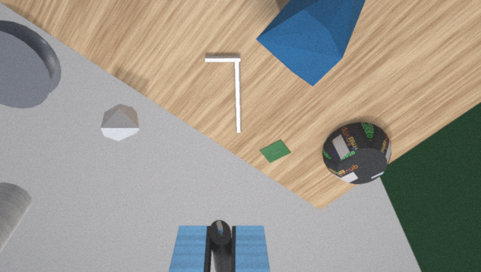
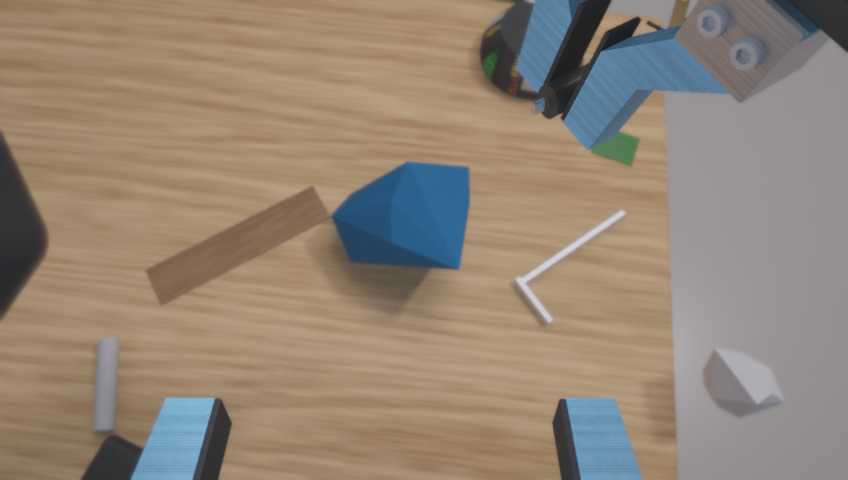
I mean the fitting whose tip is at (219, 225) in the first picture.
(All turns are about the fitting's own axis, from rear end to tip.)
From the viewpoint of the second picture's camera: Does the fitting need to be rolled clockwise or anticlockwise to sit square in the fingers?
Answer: clockwise
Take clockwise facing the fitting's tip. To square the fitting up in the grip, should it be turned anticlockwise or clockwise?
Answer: clockwise
